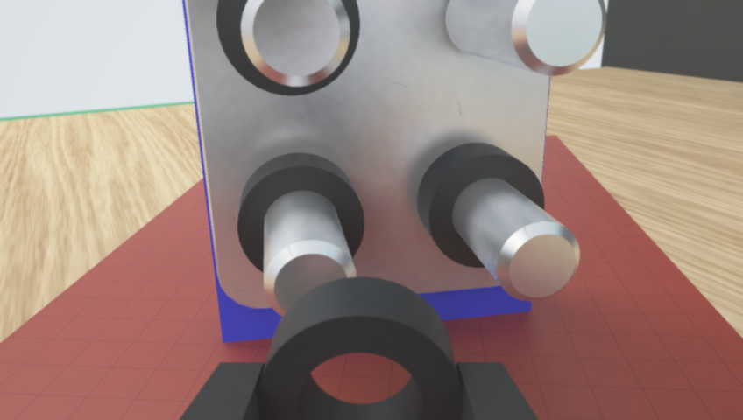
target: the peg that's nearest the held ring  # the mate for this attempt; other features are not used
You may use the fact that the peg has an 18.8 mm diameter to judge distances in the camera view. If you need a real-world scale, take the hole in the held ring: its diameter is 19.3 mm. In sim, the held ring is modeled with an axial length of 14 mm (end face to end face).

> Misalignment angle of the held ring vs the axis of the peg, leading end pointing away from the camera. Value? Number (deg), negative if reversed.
2
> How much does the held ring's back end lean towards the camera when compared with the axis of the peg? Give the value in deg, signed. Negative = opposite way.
2
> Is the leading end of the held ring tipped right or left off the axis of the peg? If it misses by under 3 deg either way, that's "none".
Right
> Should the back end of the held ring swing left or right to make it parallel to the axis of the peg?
Right
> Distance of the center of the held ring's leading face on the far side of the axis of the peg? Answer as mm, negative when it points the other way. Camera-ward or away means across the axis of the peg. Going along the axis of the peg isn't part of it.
6.7
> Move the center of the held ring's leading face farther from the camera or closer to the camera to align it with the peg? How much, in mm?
Closer, 6.7 mm
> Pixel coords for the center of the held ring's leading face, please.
(361, 357)
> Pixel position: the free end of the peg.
(311, 287)
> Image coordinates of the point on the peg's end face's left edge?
(274, 295)
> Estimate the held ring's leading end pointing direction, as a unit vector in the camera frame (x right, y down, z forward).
[0.00, -0.32, 0.95]
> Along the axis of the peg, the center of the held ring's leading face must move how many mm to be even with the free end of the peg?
17.4 mm
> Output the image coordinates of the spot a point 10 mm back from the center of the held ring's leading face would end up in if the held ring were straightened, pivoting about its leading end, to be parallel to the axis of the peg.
(370, 393)
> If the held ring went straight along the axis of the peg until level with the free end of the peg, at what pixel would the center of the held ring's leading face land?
(348, 309)
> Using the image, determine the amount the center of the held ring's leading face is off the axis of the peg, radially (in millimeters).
9.3 mm
